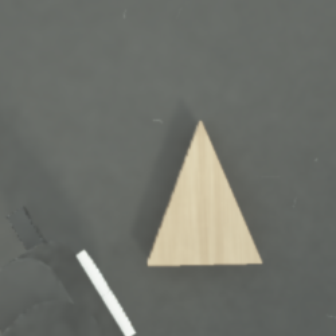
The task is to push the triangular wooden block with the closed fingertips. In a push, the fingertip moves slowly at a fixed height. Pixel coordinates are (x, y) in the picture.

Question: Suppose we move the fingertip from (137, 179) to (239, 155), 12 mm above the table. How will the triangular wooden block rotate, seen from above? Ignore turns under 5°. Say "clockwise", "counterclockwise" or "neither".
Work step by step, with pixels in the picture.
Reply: In the picture, it goes mostly right.
The center of mass is at (201, 213).
The push's line passes above the center of mass.
Pushing right, above the center of mass, turns it clockwise.
Answer: clockwise
